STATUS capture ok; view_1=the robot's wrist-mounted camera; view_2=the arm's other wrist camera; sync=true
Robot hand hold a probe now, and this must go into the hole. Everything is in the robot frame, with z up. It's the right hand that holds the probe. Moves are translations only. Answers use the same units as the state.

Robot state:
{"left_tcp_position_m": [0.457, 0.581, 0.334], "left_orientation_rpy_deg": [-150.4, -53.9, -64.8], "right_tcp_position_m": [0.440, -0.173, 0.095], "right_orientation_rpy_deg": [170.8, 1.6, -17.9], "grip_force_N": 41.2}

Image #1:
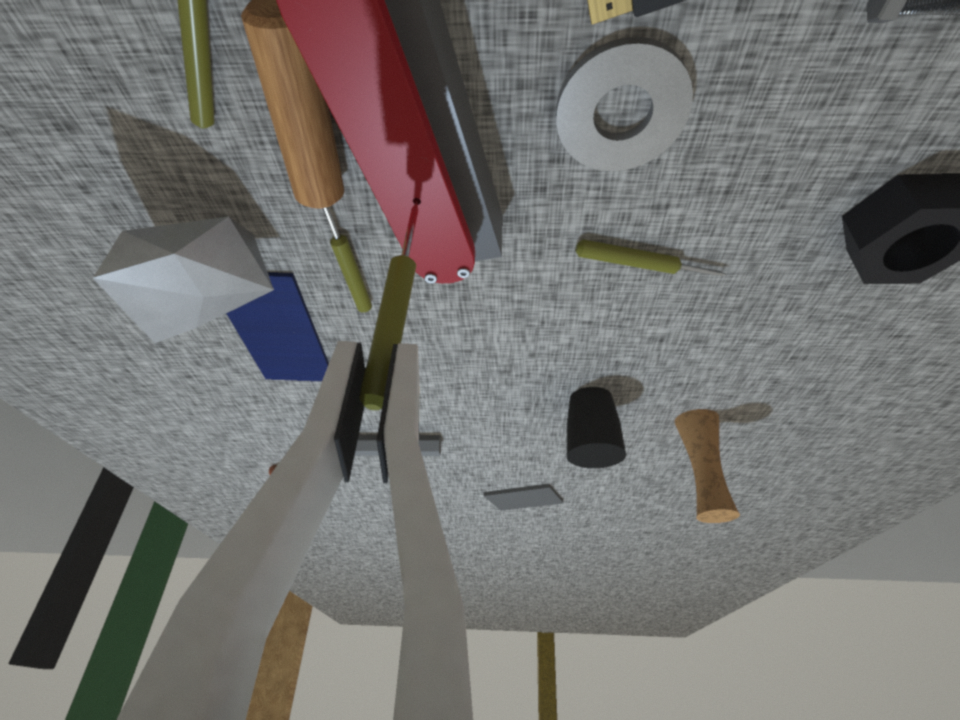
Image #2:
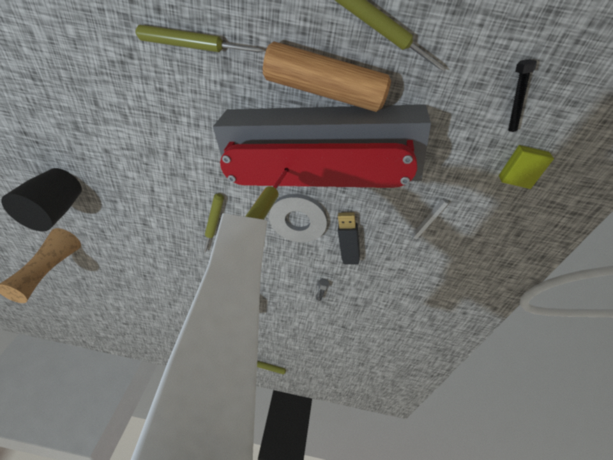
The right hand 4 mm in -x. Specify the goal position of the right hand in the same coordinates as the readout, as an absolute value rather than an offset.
[0.436, -0.173, 0.095]
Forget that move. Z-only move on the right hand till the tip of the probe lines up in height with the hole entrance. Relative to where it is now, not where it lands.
[0.000, 0.000, 0.000]
